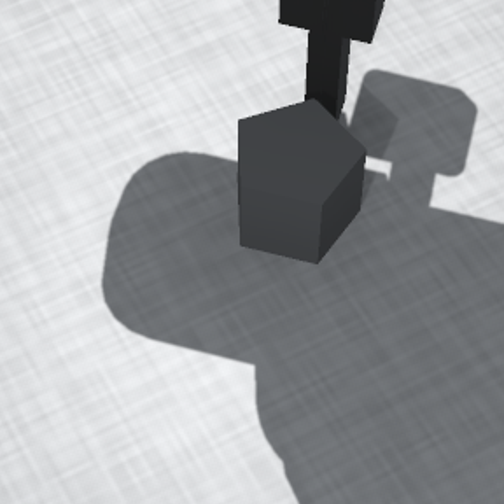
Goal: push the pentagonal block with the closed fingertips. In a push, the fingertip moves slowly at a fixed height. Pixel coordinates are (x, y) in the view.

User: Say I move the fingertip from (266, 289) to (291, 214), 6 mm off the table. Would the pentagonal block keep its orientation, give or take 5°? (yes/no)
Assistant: yes

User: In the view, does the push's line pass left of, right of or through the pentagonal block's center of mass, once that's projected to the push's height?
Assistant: Through it
